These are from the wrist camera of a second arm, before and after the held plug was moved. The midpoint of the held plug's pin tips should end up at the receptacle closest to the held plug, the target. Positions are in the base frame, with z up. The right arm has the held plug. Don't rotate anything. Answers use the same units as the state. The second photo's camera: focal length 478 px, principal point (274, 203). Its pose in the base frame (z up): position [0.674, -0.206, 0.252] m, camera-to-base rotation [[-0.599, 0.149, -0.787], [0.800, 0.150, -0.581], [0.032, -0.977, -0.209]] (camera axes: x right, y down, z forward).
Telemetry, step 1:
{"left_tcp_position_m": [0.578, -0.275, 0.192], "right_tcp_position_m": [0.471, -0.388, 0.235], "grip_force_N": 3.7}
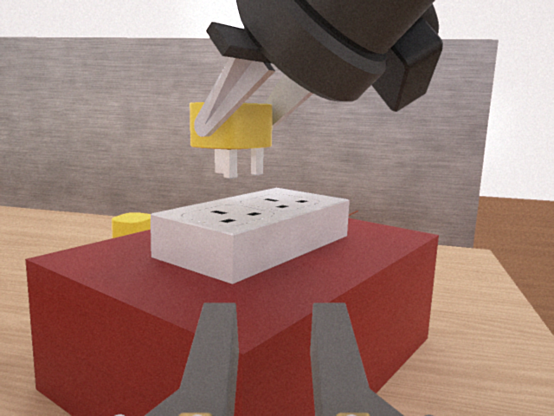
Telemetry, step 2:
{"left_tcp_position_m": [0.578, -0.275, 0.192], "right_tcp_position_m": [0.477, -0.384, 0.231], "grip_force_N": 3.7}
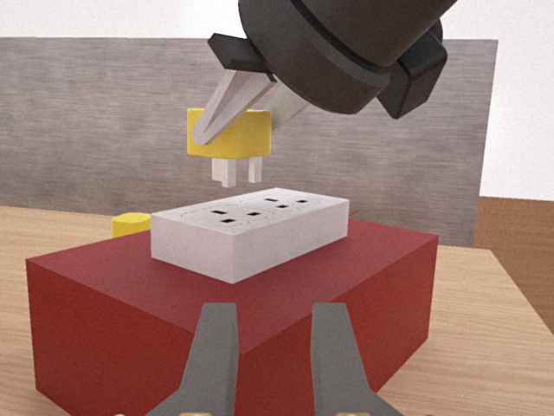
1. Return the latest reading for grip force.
3.7 N
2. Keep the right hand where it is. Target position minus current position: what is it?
[0.000, 0.000, 0.000]
